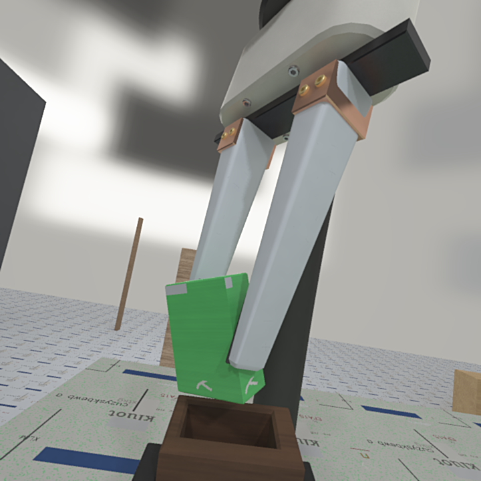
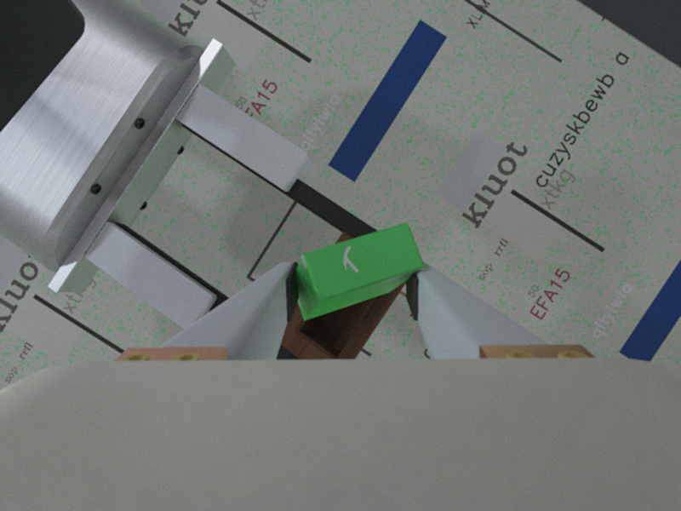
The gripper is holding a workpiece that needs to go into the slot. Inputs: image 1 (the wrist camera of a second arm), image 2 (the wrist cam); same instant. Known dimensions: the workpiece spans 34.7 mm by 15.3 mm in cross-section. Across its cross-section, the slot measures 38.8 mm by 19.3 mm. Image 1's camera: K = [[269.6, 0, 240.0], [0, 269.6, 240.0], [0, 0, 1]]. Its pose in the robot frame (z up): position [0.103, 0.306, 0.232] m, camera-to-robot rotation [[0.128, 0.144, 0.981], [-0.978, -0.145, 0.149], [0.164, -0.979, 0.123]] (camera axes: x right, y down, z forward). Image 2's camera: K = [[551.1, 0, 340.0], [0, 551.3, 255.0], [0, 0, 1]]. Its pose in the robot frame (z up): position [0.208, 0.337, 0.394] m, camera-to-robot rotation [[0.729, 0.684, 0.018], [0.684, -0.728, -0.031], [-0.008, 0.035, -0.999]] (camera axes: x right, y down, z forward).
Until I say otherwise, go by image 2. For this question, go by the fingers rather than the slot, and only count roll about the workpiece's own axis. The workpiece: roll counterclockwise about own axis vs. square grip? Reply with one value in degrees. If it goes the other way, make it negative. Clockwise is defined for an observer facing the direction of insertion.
19
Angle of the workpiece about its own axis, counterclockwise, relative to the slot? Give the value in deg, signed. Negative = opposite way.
-36
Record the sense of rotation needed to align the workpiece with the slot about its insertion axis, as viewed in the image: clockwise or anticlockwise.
anticlockwise
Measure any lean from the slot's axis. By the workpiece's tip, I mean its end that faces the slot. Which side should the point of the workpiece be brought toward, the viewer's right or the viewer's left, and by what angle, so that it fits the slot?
The viewer's right, 18°
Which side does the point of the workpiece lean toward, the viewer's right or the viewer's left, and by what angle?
The viewer's left, 18°
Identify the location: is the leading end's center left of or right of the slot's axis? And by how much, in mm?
right, 1 mm
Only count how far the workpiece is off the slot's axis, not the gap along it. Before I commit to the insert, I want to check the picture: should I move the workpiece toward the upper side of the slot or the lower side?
Move it toward the lower side in the picture.
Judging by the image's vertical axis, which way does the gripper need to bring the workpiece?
Down
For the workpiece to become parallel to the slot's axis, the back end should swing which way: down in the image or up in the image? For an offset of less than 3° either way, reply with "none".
down
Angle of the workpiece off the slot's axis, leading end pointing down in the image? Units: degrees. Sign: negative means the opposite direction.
8
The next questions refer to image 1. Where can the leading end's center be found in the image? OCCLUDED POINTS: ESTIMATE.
[220, 389]
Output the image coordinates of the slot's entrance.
[229, 422]
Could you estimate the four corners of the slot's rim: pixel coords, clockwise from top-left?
[188, 401], [271, 411], [277, 446], [179, 434]
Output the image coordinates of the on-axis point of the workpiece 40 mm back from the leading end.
[206, 292]
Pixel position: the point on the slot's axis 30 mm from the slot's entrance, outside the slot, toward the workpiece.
[239, 355]
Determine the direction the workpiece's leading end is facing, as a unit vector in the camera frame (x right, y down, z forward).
[0.16, 0.98, -0.10]
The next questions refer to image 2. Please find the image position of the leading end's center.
[340, 287]
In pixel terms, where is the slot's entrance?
[343, 304]
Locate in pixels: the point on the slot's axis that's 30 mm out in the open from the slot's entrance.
[331, 303]
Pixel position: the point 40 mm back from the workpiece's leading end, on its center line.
[361, 264]
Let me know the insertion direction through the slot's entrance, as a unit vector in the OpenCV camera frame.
[0.15, 0.10, 0.98]
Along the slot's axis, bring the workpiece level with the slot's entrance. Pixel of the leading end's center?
[346, 289]
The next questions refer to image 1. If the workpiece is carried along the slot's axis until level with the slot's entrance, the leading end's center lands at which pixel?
[215, 424]
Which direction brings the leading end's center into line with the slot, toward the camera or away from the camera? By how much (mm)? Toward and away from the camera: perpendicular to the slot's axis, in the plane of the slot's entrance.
away, 3 mm
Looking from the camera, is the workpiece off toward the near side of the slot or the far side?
Near side
